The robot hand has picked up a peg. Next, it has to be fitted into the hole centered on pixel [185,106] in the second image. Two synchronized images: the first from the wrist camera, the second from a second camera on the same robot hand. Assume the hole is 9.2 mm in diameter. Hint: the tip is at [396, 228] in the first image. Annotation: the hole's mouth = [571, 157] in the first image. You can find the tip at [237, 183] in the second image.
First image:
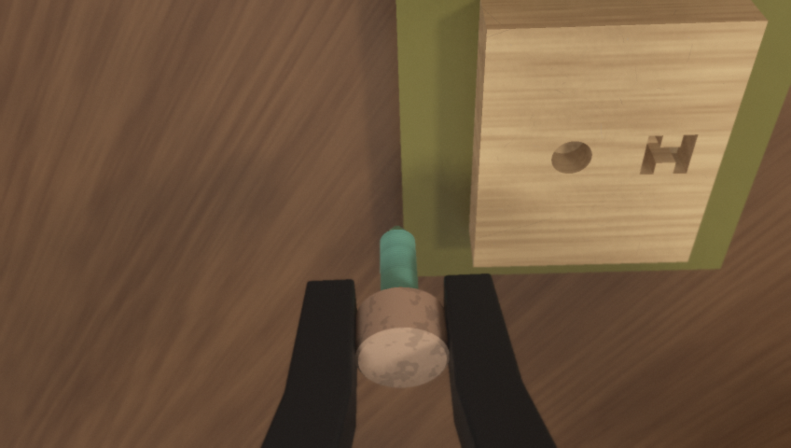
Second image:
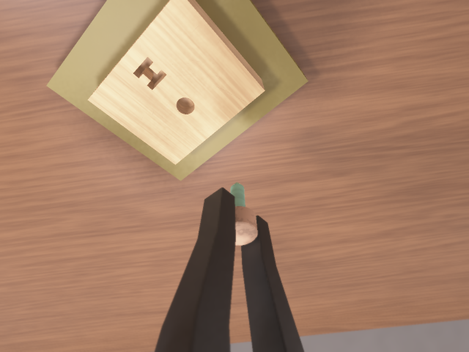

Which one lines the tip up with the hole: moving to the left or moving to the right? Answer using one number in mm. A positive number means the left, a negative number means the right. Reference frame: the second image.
27.4

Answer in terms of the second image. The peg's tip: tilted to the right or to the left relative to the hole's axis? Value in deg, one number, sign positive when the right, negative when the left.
1.4

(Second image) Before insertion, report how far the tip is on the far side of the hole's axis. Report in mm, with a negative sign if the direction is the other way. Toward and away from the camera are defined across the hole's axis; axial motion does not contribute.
29.4

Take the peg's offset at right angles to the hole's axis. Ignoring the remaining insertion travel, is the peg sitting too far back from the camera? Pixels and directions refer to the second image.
Yes.
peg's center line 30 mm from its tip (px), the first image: [401, 344]
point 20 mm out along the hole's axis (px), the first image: [589, 215]
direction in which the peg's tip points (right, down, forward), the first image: [-0.03, -0.66, 0.75]
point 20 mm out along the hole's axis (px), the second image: [181, 126]
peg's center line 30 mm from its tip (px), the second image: [239, 228]
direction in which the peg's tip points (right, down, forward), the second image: [-0.03, -0.66, 0.75]
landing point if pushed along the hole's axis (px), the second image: [234, 155]
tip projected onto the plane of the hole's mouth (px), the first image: [396, 155]

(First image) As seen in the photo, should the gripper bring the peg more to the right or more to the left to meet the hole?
It should bring it more to the right.
